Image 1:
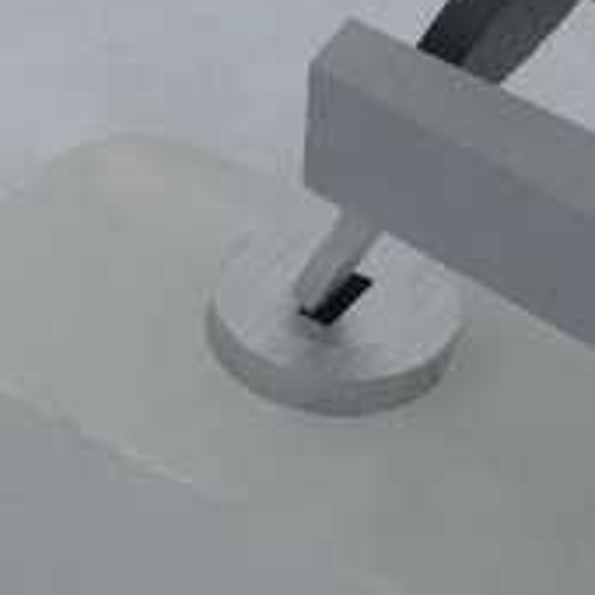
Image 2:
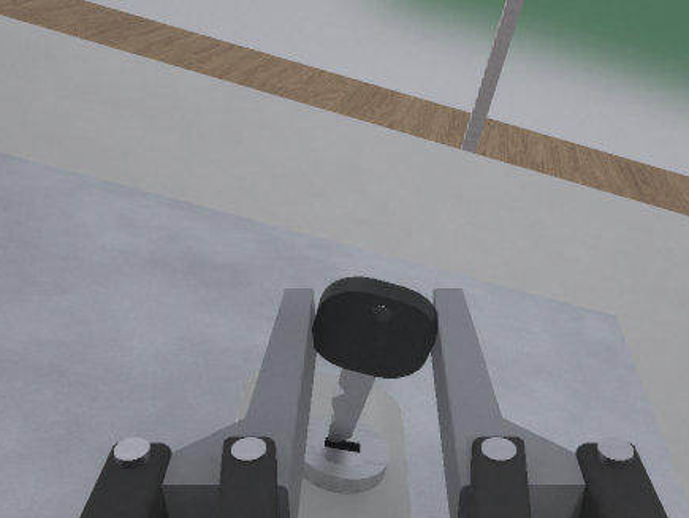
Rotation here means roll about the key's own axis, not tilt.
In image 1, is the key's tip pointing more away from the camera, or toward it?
Away
